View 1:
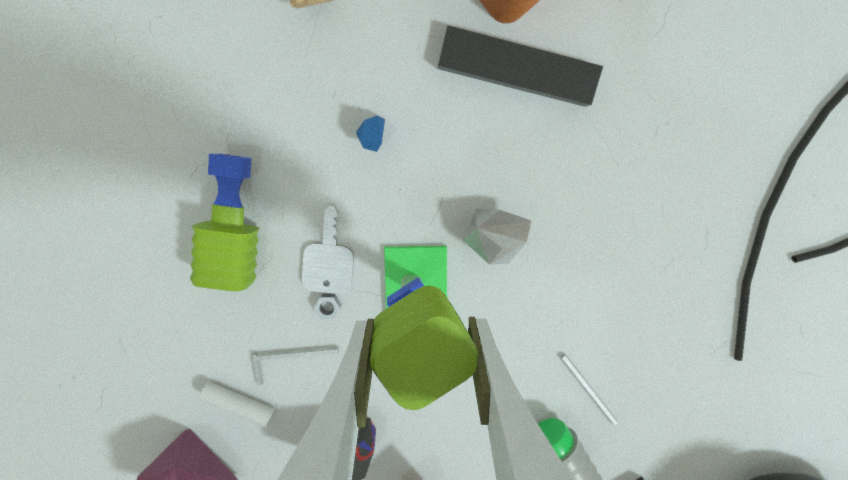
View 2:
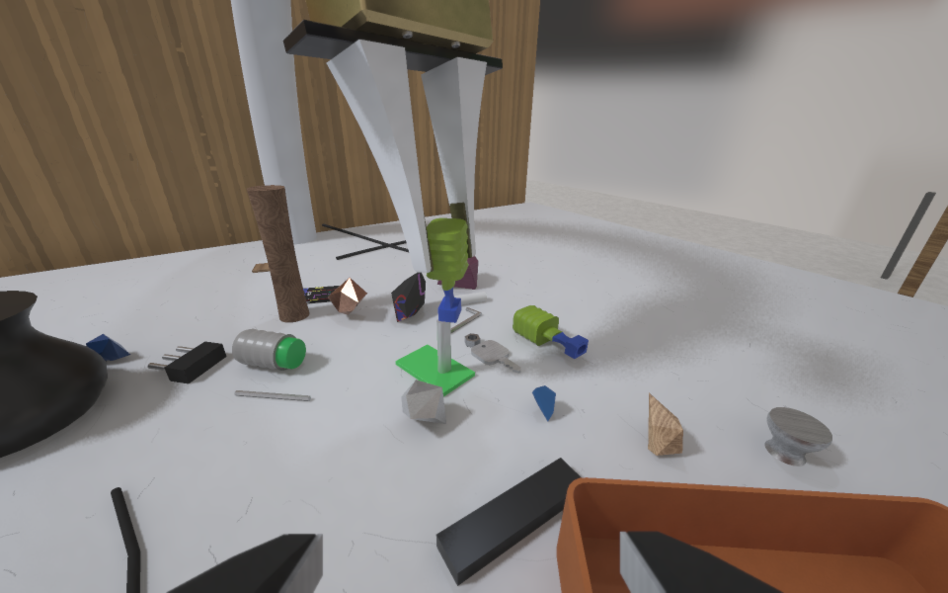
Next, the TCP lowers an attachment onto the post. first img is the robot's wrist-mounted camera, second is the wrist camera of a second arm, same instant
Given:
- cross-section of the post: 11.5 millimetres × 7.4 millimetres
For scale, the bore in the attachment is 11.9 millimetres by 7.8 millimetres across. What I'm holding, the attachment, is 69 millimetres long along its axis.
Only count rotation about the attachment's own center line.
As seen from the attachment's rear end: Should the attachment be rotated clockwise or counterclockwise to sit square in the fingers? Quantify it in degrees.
31° clockwise

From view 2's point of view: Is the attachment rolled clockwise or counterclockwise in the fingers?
counterclockwise

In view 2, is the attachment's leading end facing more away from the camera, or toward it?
away

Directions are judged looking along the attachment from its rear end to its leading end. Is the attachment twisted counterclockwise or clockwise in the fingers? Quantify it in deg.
31° counterclockwise
